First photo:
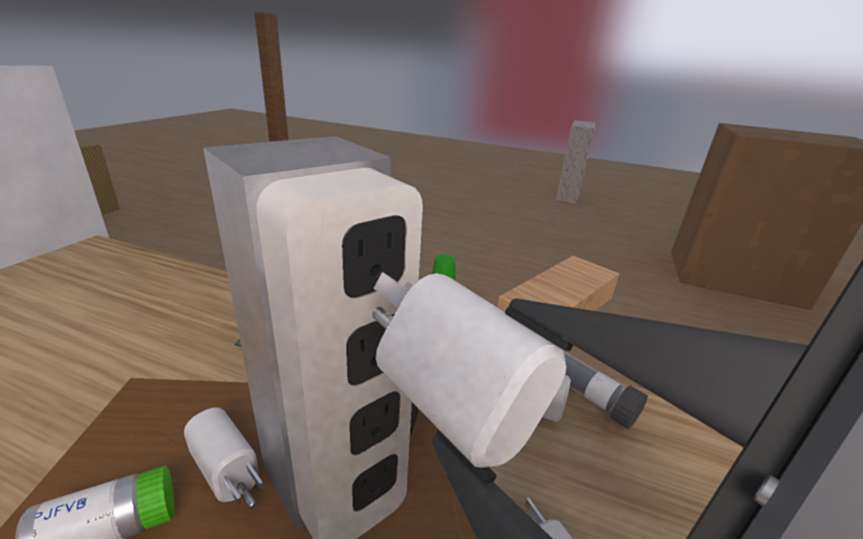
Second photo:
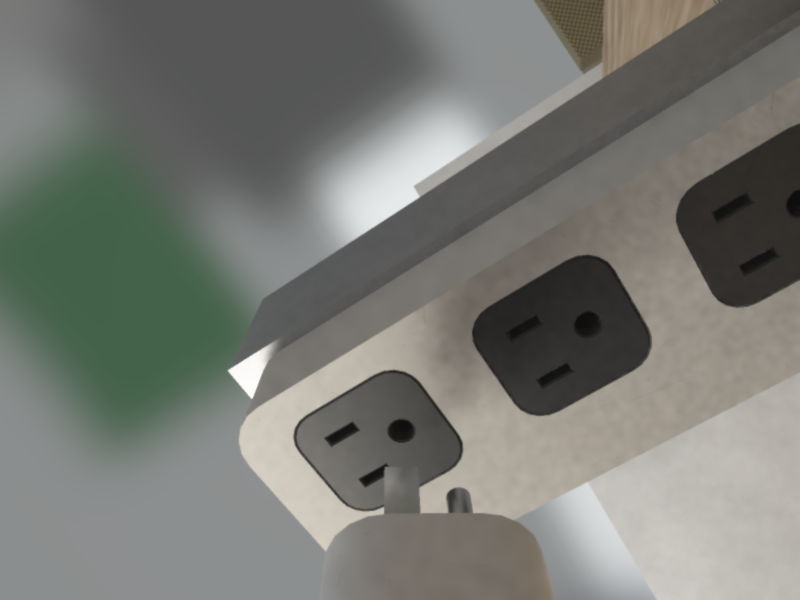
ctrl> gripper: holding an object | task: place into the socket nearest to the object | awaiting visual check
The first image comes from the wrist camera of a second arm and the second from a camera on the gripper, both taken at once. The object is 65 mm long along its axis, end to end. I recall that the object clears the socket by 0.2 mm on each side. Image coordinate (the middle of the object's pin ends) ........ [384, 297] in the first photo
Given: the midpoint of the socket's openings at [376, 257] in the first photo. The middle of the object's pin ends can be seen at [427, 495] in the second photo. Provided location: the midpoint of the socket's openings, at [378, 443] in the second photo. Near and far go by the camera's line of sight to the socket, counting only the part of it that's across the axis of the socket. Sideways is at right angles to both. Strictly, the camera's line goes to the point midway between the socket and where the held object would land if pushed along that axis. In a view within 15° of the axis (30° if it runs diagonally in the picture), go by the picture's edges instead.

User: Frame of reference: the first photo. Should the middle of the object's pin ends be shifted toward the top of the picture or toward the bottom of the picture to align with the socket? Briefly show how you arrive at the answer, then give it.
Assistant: Tip at [384, 297], socket at [376, 257]
Gap along the axis ≈ 15.6 mm
Pushed straight in, it lands at [361, 279]
Its miss has a component of 26.6 px toward the bottom of the picture
Scale that way ≈ 2.65 px/mm
Offset = 26.6 / 2.65 = 10.0 mm
=> Up
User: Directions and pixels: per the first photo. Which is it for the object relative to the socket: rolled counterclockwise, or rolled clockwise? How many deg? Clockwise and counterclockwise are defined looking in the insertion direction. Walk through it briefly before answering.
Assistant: Across its tip, its midline runs from [373, 317] to [395, 277]
Matched to the socket, that would run from [384, 316] to [385, 277]
So it's rolled about 34° clockwise
=> Clockwise, 34°
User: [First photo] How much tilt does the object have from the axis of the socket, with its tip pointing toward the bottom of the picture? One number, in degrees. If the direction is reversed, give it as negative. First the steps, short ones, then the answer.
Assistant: Tip at [384, 297]
50 mm back along its center line: [485, 379]
If it were straight, that would be at [487, 377]
The difference has a component of 2.4 px toward the bottom of the picture
At about 3.66 px/mm, that's 2.4 / 3.66 = 0.7 mm
Its back end leans asin(0.7 / 50) = 1° that way, so its tip points toward the top of the picture
=> -1
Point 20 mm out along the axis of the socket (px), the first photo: [408, 279]
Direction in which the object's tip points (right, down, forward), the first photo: [-0.62, -0.41, 0.67]
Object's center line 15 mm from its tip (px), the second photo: [431, 551]
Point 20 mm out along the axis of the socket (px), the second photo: [375, 504]
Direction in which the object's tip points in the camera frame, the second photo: [-0.01, -0.39, 0.92]
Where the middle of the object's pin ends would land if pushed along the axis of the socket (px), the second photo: [425, 449]
